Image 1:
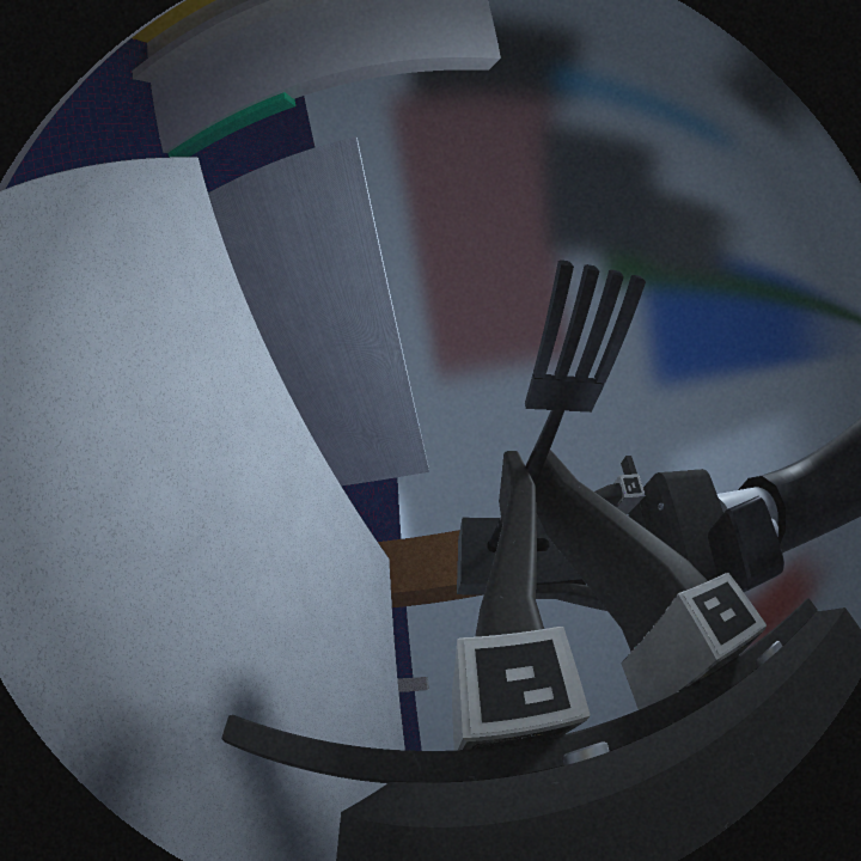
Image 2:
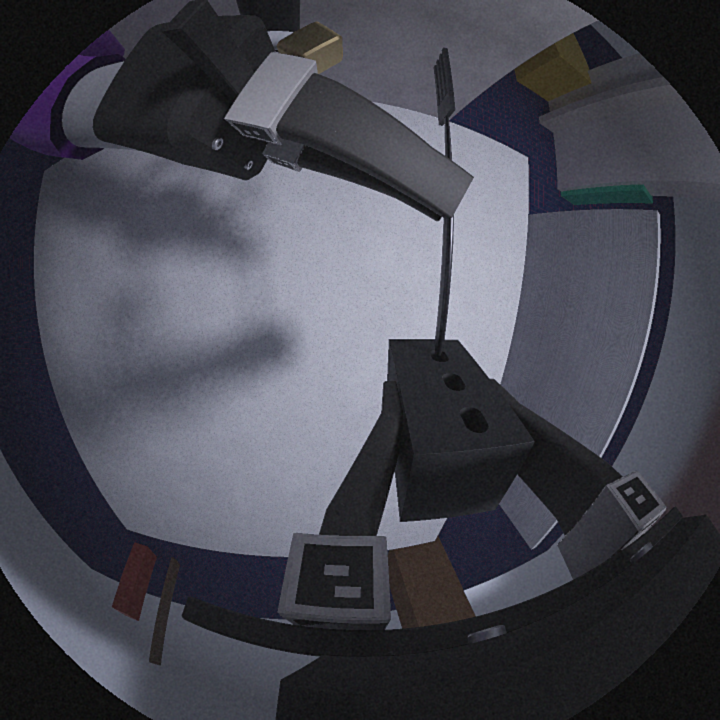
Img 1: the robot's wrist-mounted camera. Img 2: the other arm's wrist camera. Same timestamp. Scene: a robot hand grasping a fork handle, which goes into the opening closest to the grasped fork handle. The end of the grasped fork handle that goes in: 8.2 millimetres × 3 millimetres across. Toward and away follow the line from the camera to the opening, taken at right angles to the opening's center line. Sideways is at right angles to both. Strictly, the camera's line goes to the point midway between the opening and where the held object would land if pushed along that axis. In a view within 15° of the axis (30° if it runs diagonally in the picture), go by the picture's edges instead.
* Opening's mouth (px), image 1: [498, 545]
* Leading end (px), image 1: [495, 545]
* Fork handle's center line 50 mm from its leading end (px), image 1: [514, 507]
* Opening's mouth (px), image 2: [438, 355]
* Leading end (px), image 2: [437, 353]
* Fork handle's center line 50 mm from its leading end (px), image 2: [447, 244]
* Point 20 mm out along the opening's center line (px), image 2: [443, 314]
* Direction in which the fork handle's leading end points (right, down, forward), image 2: [0.01, 0.89, 0.45]
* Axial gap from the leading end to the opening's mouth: 0.03 cm
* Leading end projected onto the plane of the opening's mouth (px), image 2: [437, 353]
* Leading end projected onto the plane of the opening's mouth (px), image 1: [495, 545]
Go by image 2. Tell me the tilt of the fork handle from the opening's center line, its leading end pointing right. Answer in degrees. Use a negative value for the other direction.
0
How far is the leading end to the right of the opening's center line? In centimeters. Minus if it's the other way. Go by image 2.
-0.06
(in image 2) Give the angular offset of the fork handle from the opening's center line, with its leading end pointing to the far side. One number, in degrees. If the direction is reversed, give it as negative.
0
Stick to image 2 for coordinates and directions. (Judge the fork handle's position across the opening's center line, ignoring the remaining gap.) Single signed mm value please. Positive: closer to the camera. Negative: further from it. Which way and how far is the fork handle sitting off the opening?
-2.0
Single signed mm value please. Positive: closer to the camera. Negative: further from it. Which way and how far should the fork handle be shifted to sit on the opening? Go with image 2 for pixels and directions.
2.0
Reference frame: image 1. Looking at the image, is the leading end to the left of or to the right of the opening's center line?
Left
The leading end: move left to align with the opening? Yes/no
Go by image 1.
No
